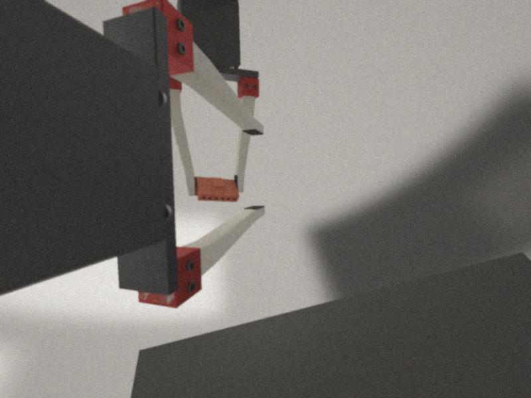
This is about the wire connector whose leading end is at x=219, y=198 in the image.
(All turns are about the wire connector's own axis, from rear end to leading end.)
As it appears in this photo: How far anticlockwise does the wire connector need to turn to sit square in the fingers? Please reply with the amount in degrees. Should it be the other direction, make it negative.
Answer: +9
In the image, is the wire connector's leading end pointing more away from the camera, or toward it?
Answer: toward
